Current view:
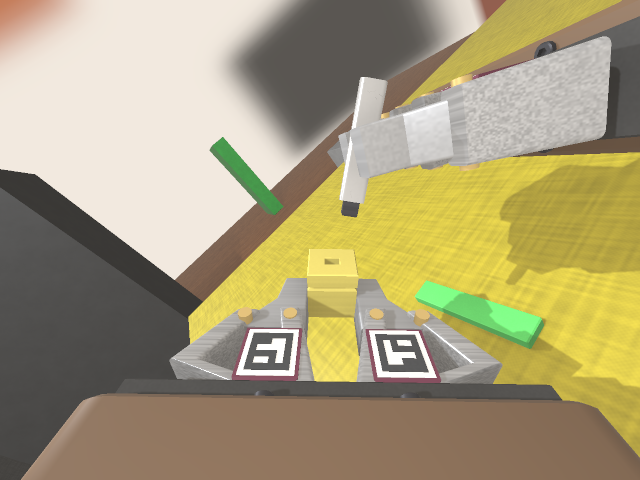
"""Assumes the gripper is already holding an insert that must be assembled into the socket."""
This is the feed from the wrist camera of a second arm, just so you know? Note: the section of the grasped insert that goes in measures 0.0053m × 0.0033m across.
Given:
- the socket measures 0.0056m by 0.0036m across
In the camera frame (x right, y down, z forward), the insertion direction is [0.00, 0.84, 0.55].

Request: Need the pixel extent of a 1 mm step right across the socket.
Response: 2.6
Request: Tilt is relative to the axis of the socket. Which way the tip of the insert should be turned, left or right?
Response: It should be turned to the right.
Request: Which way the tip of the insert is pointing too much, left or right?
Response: It points too much to the left.
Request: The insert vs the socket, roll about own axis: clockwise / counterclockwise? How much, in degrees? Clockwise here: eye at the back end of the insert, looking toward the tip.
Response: Hard to tell from this view: probably between 12 degrees clockwise and 16 degrees counterclockwise. I'd look again from closer, or from another side.
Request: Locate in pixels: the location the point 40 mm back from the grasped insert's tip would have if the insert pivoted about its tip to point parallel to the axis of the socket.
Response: (358, 77)
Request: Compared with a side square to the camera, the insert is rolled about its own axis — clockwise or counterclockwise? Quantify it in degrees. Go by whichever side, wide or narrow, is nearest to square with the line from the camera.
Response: Can't tell exactly from this view: somewhere between 9 degrees clockwise and 19 degrees counterclockwise. A closer look or another angle would help.
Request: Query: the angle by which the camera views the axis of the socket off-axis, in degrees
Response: 52 degrees
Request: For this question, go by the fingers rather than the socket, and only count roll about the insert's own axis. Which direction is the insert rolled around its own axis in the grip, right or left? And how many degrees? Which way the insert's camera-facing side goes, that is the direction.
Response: Unclear from this view: somewhere between 19 degrees left and 9 degrees right. A closer look or another angle would help.
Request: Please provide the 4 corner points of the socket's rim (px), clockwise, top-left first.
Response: (324, 258), (339, 258), (339, 264), (324, 263)
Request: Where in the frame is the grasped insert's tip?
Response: (348, 215)
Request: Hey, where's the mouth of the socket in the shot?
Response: (332, 261)
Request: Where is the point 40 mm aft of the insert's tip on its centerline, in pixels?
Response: (372, 86)
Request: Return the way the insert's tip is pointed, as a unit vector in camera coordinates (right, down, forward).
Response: [-0.16, 0.96, 0.24]
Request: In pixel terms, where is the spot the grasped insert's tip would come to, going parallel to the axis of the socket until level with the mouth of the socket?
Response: (345, 261)
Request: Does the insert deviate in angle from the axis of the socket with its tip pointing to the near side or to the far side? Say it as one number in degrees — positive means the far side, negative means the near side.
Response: -20
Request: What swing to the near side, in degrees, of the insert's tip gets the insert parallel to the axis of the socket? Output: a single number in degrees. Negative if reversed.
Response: -20
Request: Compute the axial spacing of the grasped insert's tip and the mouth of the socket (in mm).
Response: 19.4 mm
